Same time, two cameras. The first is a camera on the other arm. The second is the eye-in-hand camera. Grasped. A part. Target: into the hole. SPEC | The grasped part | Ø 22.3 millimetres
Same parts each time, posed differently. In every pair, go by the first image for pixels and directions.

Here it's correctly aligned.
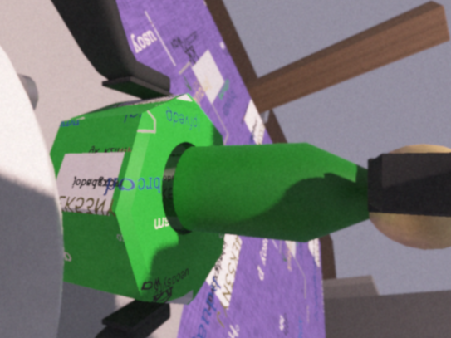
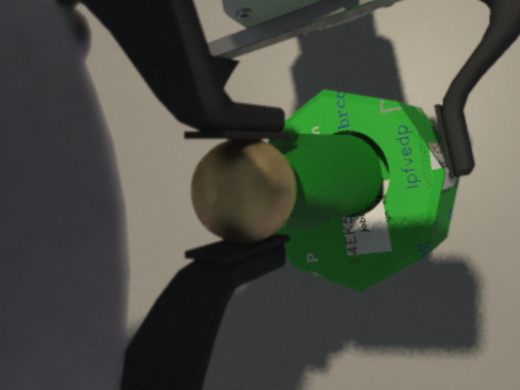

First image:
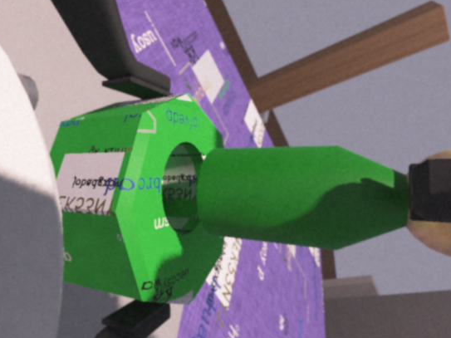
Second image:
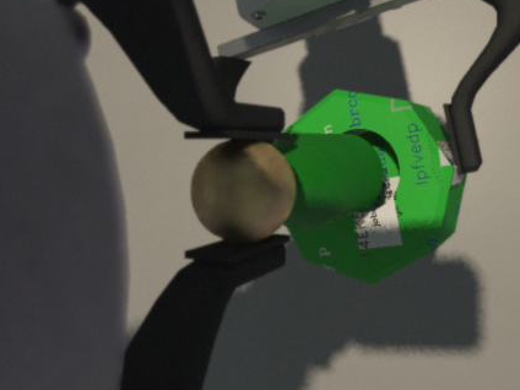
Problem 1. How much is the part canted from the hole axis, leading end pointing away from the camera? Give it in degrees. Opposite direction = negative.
0
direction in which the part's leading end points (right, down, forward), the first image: [-0.87, -0.01, 0.48]

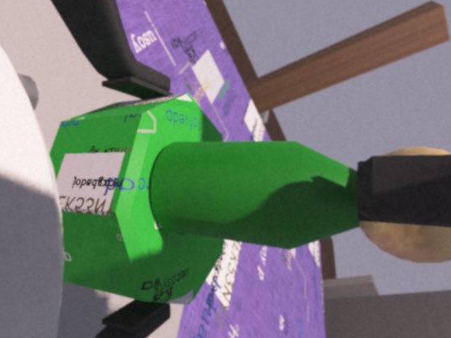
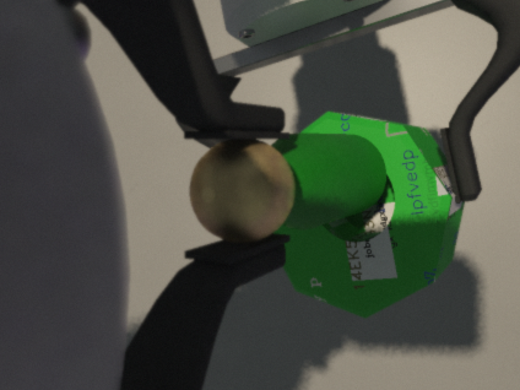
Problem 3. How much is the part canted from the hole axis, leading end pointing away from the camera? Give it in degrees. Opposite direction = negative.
0
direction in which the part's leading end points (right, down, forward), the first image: [-0.87, -0.04, 0.49]

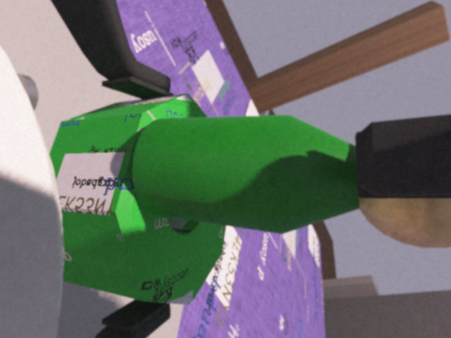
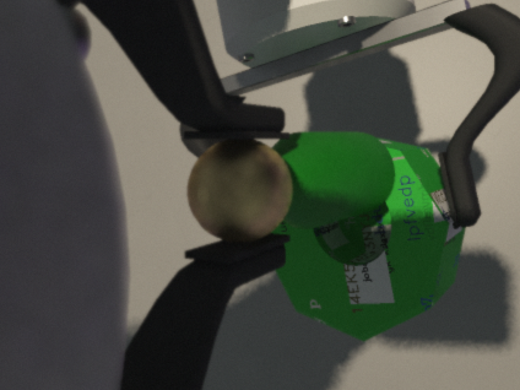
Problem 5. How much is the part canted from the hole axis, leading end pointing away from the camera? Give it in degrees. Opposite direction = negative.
0
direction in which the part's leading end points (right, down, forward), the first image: [-0.87, -0.05, 0.49]

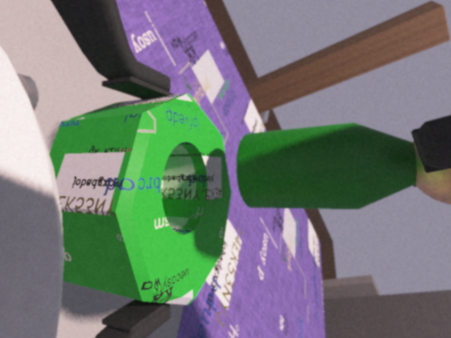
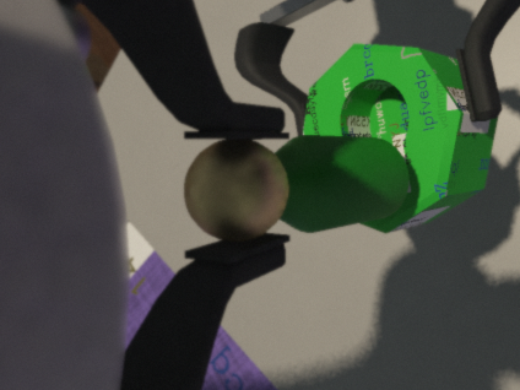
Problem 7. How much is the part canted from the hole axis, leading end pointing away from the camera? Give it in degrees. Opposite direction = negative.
0
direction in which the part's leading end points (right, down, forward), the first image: [-0.87, 0.05, 0.49]

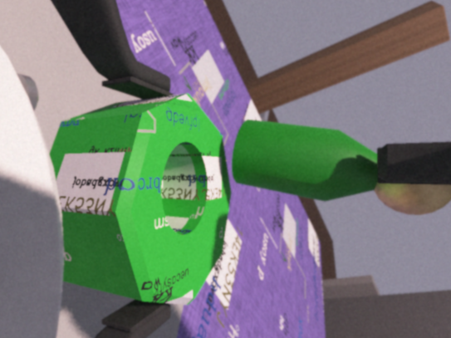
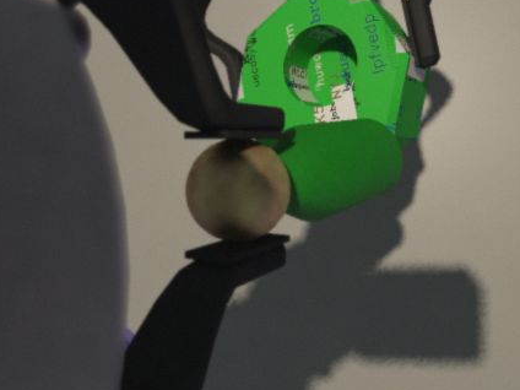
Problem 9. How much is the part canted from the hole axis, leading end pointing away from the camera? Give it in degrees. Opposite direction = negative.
-3
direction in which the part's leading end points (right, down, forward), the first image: [-0.89, -0.18, 0.42]
